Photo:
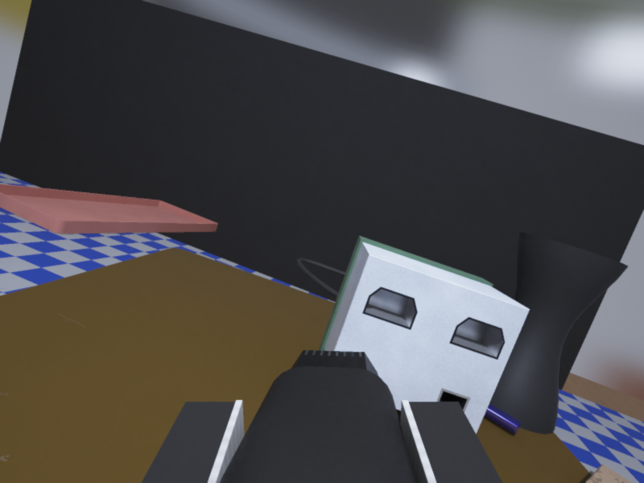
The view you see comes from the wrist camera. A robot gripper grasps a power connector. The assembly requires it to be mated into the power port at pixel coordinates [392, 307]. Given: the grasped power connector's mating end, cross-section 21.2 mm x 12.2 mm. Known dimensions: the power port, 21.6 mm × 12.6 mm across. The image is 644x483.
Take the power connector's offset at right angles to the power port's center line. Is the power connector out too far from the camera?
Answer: No
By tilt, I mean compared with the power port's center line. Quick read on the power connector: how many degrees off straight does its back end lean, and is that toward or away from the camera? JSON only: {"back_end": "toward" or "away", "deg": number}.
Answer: {"back_end": "toward", "deg": 7}
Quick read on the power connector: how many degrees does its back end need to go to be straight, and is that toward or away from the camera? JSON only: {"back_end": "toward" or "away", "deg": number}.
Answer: {"back_end": "away", "deg": 7}
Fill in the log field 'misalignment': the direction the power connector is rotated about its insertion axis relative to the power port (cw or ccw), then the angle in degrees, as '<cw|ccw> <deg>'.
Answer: ccw 19
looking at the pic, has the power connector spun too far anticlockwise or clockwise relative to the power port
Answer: anticlockwise
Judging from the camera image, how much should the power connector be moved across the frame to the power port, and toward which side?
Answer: 23.4 mm toward the right
